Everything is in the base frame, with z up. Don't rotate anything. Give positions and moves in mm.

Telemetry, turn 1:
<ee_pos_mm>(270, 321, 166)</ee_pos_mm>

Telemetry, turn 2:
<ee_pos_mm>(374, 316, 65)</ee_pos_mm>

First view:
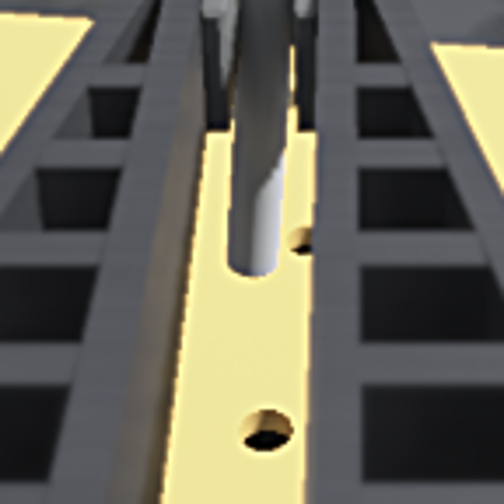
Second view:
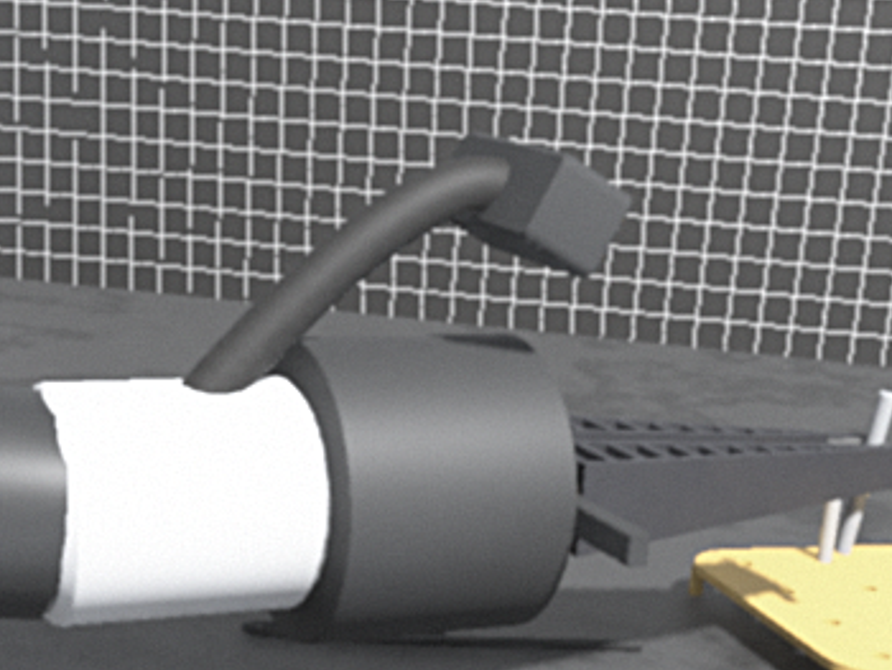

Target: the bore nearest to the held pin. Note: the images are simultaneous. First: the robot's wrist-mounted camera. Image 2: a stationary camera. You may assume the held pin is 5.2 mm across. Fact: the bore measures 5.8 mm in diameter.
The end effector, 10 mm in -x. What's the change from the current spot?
(-10, 0, 0)

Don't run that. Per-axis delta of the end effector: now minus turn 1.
(104, -5, -101)

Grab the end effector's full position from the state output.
(374, 316, 65)
